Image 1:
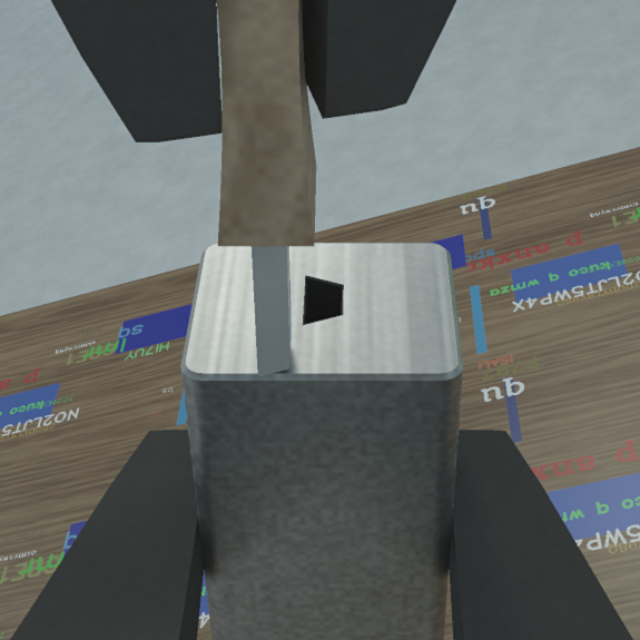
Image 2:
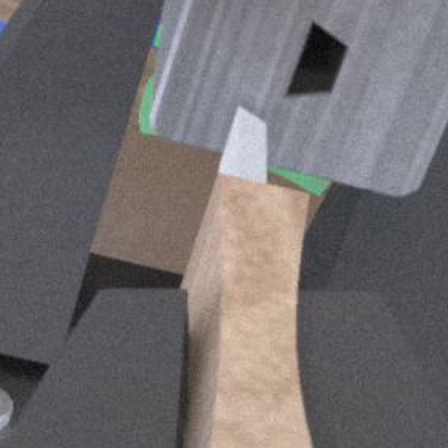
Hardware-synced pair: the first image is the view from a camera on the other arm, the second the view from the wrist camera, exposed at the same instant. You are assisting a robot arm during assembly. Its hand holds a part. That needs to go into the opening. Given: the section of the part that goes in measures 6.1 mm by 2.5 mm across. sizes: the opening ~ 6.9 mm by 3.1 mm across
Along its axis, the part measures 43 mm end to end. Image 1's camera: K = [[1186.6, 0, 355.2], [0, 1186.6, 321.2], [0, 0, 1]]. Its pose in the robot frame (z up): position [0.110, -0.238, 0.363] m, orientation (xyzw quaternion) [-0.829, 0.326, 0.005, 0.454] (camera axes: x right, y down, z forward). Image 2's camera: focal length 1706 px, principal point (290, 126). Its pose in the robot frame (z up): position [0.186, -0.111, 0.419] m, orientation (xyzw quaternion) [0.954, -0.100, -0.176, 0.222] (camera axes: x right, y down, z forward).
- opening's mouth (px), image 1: (323, 299)
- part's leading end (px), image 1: (275, 355)
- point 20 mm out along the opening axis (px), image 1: (319, 86)
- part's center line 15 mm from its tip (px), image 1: (269, 195)
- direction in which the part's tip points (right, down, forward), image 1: [-0.01, 0.80, 0.60]
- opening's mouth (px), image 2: (318, 65)
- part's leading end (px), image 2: (244, 136)
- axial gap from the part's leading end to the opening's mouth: 0 mm
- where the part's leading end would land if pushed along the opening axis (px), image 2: (244, 135)
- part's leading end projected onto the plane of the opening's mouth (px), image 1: (275, 356)
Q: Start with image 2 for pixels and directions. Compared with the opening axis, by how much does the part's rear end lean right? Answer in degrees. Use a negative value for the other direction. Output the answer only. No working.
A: +1
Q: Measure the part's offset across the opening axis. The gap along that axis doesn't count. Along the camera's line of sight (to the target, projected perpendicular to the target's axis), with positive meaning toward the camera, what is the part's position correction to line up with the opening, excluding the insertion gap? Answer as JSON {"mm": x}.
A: {"mm": 6}
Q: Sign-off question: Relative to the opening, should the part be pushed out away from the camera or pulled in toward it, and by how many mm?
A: In toward the camera, 6 mm
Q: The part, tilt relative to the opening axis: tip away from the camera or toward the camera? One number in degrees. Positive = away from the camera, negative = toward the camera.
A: 0
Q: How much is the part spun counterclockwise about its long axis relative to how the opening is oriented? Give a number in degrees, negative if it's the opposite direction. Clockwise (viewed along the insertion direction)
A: +1
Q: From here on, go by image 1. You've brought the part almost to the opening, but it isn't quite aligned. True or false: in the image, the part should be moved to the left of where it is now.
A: False
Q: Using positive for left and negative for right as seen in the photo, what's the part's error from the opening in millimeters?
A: +4 mm
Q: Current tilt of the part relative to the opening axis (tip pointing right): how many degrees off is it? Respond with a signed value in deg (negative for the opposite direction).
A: -1
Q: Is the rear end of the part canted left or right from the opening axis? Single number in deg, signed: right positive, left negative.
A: +1
